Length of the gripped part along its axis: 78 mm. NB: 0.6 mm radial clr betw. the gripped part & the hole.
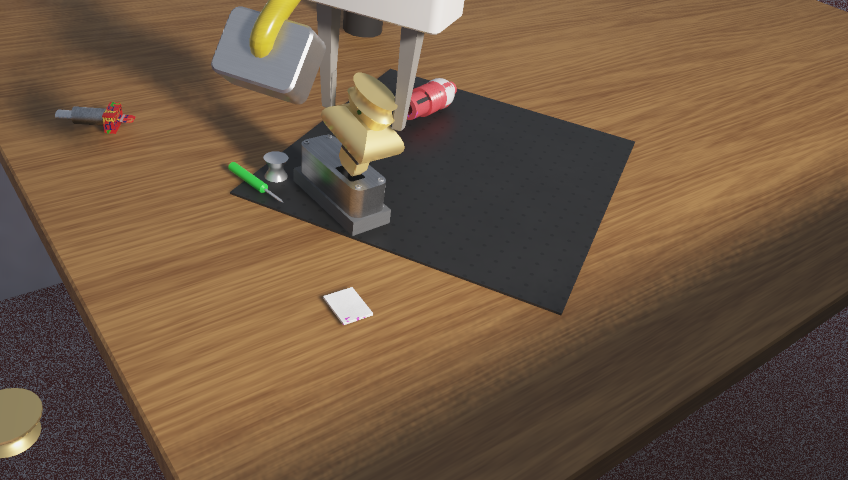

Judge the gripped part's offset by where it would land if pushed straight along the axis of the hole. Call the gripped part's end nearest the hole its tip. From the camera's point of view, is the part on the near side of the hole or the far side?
The near side.

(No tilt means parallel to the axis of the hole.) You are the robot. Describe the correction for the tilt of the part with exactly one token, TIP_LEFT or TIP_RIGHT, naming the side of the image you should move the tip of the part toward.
TIP_RIGHT

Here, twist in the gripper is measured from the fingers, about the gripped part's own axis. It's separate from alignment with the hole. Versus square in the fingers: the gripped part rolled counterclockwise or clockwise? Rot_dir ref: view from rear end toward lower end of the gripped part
clockwise

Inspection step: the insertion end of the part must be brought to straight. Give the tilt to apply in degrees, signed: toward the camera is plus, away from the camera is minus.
8°

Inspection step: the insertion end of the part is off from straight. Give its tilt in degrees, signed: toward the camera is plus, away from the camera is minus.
-8°

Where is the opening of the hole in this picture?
(350, 172)

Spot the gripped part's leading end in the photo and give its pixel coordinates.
(350, 168)

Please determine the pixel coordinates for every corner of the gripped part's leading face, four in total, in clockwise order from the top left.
(340, 163), (350, 161), (361, 174), (351, 176)

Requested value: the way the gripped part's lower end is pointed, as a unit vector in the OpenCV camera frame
[-0.31, 0.67, 0.67]

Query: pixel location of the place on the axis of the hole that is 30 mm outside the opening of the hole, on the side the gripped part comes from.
(352, 140)

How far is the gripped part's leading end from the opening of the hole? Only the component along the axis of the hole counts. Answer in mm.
5.5 mm

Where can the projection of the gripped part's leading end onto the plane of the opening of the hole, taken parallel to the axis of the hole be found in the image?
(350, 174)

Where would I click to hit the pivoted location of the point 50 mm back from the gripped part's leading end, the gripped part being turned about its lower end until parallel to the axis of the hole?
(354, 113)
